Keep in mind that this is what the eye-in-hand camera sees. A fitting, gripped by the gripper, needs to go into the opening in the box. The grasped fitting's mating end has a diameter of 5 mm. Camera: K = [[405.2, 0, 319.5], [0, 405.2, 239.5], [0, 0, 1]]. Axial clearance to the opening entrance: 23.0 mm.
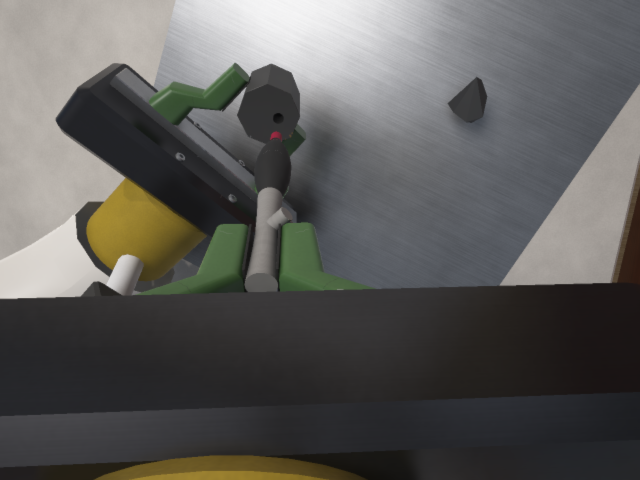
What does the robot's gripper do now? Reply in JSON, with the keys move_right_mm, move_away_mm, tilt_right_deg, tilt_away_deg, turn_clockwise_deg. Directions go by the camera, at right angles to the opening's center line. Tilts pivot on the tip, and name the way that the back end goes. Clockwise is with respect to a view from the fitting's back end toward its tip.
{"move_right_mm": 0.0, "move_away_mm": 0.0, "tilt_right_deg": 0, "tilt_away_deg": 0, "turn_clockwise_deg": 0}
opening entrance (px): x=278, y=118
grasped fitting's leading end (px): x=276, y=136
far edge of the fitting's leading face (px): x=275, y=142
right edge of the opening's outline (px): x=283, y=119
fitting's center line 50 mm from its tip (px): x=270, y=193
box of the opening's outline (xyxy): [272, 113, 283, 123]
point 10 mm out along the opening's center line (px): x=277, y=126
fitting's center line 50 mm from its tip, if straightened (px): x=270, y=193
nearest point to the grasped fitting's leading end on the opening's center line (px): x=276, y=136
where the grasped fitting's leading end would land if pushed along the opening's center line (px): x=278, y=118
